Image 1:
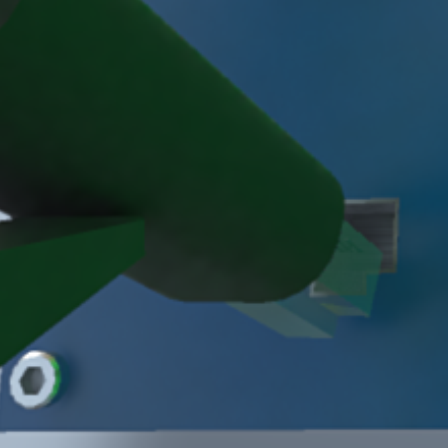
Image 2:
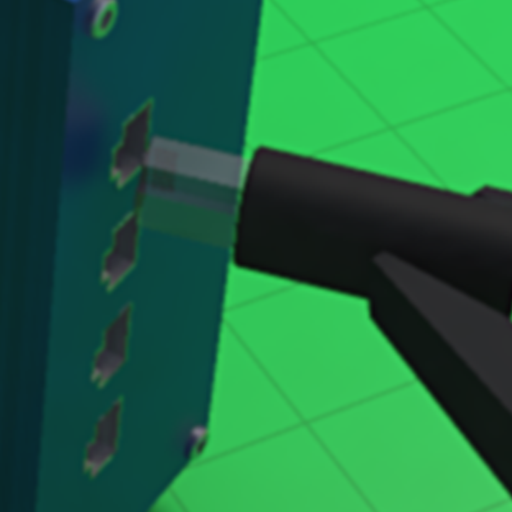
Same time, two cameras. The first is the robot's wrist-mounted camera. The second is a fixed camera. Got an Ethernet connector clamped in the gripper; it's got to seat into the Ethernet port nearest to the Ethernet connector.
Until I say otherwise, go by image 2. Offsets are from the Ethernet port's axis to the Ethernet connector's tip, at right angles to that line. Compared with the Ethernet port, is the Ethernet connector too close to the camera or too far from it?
Too close

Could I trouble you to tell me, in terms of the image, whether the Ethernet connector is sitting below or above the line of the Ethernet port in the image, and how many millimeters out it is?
Below, 4.2 mm

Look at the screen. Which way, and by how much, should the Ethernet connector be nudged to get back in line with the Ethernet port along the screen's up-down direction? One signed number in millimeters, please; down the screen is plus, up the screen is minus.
-4.2 mm

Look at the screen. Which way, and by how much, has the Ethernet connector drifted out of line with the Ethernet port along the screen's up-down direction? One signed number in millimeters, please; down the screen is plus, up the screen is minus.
+4.2 mm

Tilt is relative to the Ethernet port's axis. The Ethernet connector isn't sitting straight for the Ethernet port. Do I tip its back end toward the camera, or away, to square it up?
Toward

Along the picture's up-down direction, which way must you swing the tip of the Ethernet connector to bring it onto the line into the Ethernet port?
Upward

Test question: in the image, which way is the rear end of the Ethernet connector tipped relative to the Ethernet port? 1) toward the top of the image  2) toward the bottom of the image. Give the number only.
1

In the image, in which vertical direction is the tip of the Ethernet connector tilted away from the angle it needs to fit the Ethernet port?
Down
